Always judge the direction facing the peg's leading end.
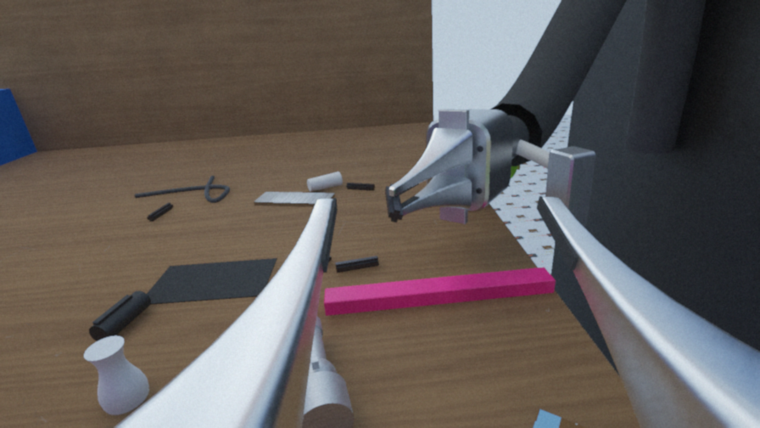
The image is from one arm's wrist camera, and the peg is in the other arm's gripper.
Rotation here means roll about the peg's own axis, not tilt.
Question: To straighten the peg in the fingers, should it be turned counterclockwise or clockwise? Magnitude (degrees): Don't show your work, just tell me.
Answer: 18° counterclockwise
